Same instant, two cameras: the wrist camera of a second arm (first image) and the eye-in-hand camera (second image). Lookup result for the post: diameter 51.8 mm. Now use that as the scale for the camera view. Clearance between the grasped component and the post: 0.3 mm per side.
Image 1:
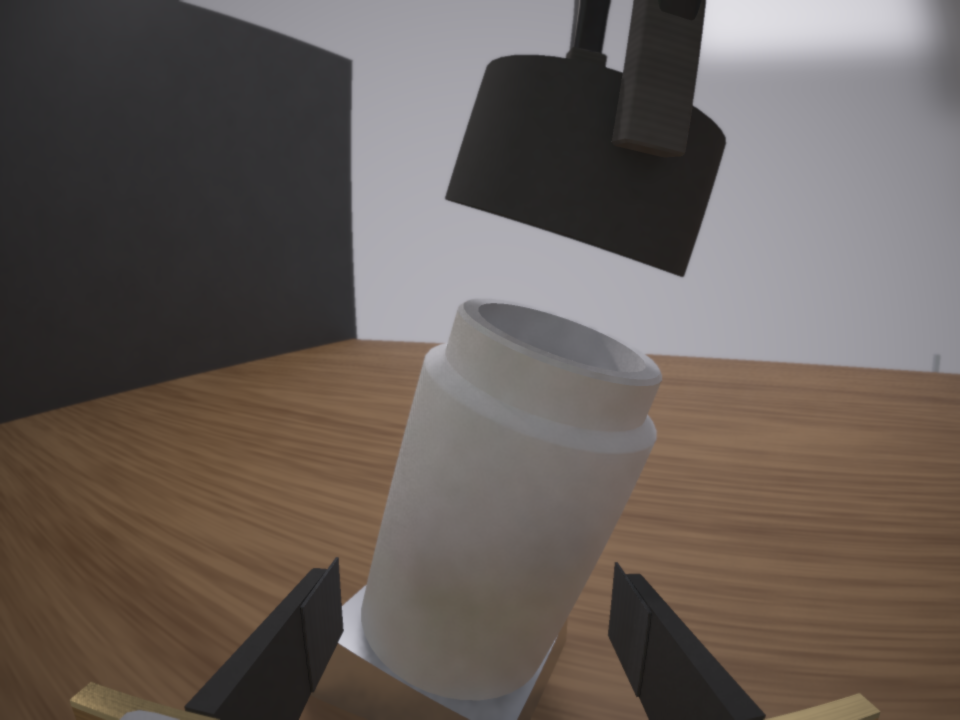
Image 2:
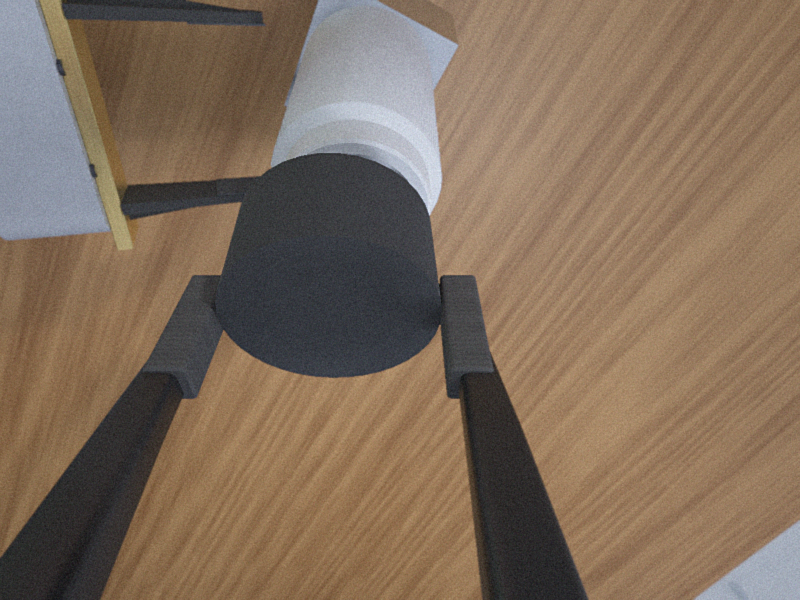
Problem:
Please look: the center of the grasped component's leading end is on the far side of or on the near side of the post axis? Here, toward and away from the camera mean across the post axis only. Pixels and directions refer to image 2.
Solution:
Near side
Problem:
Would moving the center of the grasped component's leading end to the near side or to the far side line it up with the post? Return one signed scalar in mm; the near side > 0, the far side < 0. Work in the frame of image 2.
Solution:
-7.3
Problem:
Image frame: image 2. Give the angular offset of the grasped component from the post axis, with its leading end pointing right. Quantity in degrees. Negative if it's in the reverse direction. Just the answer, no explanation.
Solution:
-2
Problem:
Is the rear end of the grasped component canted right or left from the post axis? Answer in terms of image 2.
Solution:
Right
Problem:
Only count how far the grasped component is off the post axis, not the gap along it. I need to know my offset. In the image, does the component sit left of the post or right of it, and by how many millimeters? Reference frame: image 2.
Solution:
Left of it, 4.5 mm
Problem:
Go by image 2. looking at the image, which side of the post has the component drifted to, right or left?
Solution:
left
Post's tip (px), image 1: (563, 334)
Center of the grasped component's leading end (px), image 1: (564, 236)
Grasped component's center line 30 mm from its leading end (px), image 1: (604, 112)
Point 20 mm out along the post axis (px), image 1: (590, 255)
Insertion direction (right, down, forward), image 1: [-0.29, 0.91, 0.30]
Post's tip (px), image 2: (354, 209)
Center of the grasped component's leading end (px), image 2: (337, 235)
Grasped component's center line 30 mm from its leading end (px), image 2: (331, 315)
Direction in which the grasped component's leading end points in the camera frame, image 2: [-0.04, -0.76, 0.65]
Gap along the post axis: 22.5 mm
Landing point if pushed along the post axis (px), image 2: (342, 189)
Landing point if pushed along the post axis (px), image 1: (533, 329)
